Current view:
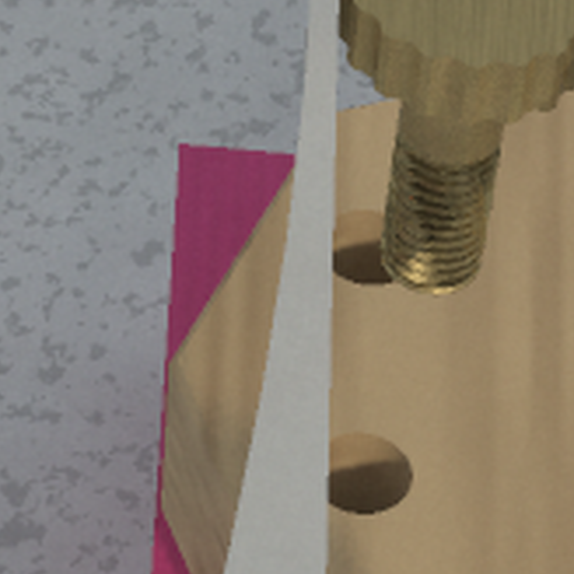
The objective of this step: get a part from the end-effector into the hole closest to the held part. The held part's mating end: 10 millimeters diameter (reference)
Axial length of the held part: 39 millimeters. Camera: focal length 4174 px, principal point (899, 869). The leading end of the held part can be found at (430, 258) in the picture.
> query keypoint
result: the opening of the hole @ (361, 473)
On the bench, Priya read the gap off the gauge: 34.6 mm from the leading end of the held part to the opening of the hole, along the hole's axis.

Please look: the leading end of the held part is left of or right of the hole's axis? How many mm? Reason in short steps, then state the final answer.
Tip at (430, 258), hole at (361, 473)
Gap along the axis ≈ 34.6 mm
Pushed straight in, it lands at (401, 478)
Its miss has a component of 40.5 px right
Scale that way ≈ 9.78 px/mm
Offset = 40.5 / 9.78 = 4.1 mm
=> 4.1 mm right
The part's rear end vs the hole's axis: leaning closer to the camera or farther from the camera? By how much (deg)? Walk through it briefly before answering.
If it were straight, the part would be seen about 41° from end-on
It's seen about 41° from end-on
Its rear end leans 41 - 41 = 0°
=> 0°
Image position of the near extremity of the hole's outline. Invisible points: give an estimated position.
(356, 513)
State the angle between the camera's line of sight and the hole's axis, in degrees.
38
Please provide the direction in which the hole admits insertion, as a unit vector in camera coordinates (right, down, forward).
[-0.18, 0.54, 0.83]
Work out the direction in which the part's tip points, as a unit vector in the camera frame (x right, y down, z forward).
[-0.19, 0.54, 0.82]
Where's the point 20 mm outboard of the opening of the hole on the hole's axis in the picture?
(375, 349)
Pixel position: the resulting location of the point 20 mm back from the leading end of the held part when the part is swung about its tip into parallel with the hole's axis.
(449, 116)
